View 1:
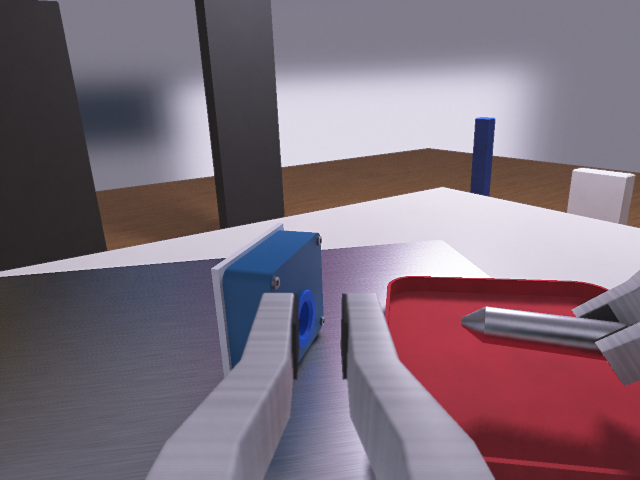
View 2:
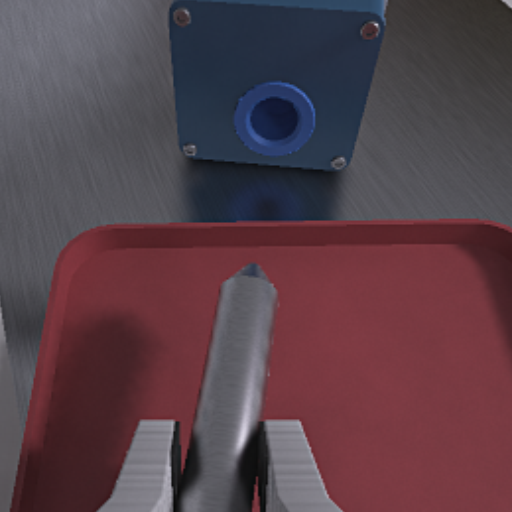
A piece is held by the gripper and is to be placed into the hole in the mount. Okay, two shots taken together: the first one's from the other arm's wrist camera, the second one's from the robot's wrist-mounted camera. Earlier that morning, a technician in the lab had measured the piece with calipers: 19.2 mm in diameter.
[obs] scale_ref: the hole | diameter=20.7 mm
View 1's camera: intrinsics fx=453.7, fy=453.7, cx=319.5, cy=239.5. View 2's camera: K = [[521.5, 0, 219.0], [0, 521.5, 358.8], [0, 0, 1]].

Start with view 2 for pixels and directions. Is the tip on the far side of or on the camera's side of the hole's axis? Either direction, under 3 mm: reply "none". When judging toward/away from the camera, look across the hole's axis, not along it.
Camera's side

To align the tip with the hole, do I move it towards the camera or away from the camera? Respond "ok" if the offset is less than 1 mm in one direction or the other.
Away

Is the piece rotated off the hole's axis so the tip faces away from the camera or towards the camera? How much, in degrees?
0°
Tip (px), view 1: (461, 321)
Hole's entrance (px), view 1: (306, 319)
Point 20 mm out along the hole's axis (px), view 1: (337, 323)
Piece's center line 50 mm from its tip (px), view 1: (565, 335)
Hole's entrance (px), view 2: (273, 122)
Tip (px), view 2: (253, 267)
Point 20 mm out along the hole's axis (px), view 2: (269, 153)
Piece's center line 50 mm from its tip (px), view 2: (231, 404)
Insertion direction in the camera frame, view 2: [0.13, -0.86, 0.49]
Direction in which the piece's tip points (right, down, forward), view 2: [0.16, -0.86, 0.49]
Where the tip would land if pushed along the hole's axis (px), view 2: (275, 99)
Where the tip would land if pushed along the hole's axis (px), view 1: (305, 303)
